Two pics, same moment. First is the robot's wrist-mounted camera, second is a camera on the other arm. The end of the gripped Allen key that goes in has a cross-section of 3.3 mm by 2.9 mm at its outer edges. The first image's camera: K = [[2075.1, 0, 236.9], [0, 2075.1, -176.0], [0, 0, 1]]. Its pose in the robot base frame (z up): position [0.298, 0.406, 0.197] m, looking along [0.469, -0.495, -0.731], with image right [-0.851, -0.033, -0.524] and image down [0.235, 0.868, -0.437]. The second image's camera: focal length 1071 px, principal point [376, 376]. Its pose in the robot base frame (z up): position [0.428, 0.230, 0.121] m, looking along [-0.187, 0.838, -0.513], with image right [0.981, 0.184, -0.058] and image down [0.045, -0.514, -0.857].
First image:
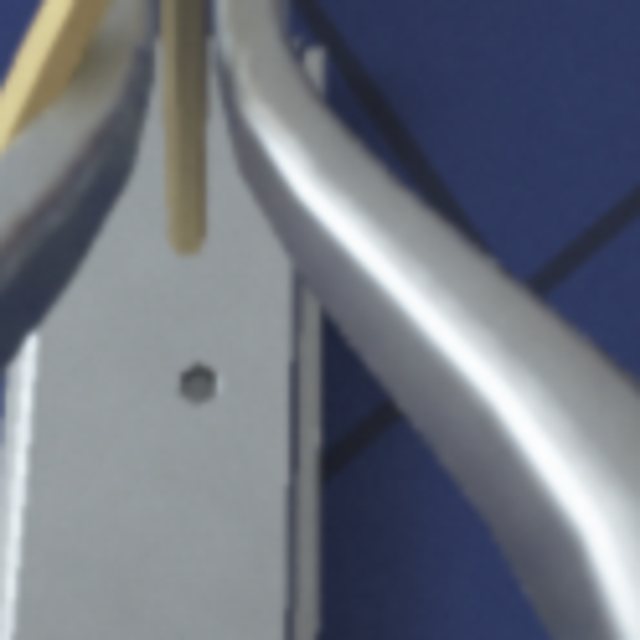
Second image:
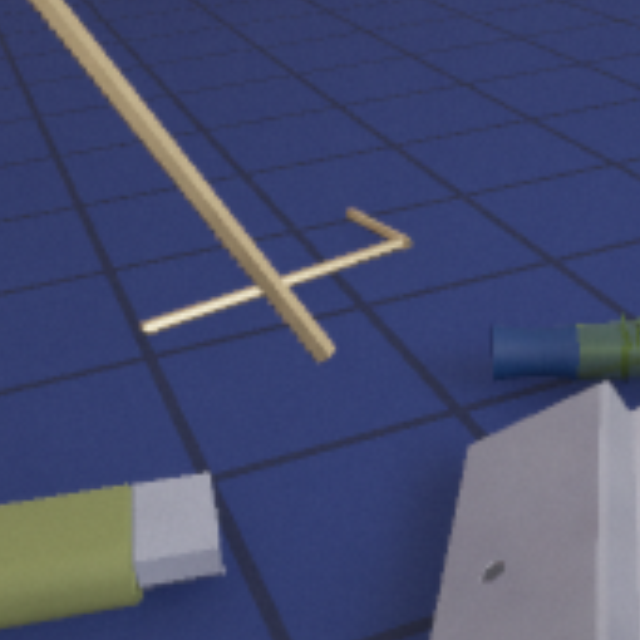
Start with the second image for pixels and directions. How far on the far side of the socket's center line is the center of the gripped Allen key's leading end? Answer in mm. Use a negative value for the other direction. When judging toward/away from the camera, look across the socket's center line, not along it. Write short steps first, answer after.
The second image: leading end at [326, 355], socket at [492, 570]
The first image: leading end at [186, 240], socket at [199, 383]
Let g be the gap along the axis, d the offset away from the second image's camera, and s the offset to the right in the second image
s ≈ 0.4 mm
In the second image it looks 35.1 mm out along the axis: 0.86 g + 0.52 d = 35.1
In the first image it looks 12.1 mm out along the axis: 0.25 g - 0.86 d - 0.44 s = 12.1
Solving: g = 42.1 mm, d = -2.0 mm
Answer: -2.0
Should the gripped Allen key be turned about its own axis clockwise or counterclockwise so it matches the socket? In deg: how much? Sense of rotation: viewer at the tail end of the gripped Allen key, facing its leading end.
Can't tell exactly from this view: somewhere between 13° clockwise and 25° counterclockwise. A closer look or another angle would help.
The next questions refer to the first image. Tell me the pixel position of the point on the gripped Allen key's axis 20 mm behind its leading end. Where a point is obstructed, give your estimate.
[186, 158]
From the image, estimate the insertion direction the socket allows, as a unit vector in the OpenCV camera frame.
[-0.02, 0.49, 0.87]
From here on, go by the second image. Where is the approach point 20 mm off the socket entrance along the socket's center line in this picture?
[415, 473]
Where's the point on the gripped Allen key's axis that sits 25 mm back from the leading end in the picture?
[207, 204]
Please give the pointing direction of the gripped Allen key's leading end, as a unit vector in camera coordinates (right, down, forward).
[0.58, 0.75, 0.33]
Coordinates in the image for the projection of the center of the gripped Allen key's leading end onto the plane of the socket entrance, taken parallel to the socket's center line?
[499, 574]
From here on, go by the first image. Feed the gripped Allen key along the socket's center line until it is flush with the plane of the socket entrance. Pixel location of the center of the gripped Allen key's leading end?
[187, 369]
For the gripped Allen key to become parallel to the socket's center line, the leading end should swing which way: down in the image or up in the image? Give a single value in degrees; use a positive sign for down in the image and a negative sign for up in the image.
0
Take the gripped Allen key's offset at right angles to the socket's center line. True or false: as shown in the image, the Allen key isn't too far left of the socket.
False
